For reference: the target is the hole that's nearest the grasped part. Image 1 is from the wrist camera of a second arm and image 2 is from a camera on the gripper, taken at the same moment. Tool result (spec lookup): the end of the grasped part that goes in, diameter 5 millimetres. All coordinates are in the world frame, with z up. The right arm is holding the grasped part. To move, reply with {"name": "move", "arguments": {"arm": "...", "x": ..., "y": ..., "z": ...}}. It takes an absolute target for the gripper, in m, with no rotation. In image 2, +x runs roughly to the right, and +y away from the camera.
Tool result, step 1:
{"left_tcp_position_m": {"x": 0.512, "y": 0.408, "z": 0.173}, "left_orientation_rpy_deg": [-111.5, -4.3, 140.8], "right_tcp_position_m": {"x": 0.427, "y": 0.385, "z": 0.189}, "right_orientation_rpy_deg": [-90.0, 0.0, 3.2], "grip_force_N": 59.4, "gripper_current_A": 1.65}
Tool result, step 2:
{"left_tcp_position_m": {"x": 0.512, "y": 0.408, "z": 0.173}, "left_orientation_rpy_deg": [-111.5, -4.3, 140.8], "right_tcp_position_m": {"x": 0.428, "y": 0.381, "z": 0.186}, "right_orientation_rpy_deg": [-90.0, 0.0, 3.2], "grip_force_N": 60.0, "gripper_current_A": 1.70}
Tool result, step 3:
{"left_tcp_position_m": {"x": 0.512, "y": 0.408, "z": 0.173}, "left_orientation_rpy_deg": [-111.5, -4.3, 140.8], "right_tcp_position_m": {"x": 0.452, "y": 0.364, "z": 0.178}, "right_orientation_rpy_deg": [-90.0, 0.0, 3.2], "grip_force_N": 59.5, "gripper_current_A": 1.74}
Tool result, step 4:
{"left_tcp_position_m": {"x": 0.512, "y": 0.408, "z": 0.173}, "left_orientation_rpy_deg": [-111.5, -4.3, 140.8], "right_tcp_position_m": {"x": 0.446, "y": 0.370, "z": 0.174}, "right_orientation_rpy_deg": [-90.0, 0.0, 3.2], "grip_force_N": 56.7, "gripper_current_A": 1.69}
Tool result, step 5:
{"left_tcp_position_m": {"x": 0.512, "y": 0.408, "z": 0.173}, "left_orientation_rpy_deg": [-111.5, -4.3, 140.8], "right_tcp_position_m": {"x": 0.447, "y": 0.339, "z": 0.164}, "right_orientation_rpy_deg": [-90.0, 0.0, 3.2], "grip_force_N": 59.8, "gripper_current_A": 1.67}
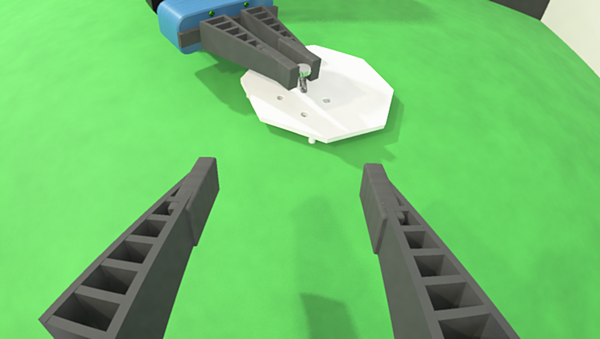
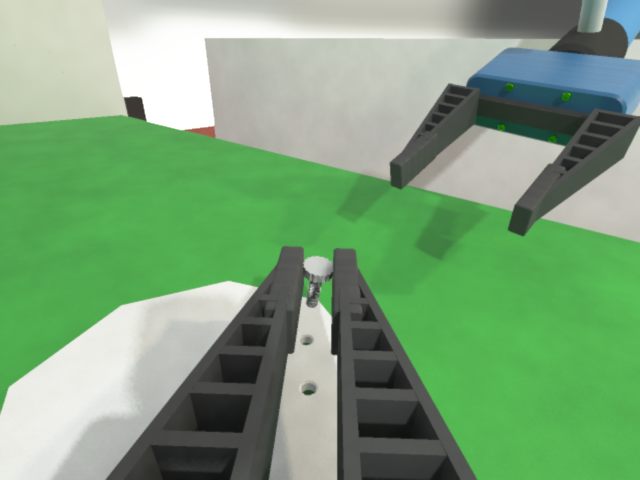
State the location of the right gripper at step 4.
{"x": 0.446, "y": 0.370, "z": 0.174}
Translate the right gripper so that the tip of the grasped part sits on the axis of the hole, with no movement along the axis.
{"name": "move", "arguments": {"arm": "right", "x": 0.445, "y": 0.340, "z": 0.164}}
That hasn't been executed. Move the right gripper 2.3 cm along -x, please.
{"name": "move", "arguments": {"arm": "right", "x": 0.424, "y": 0.339, "z": 0.164}}
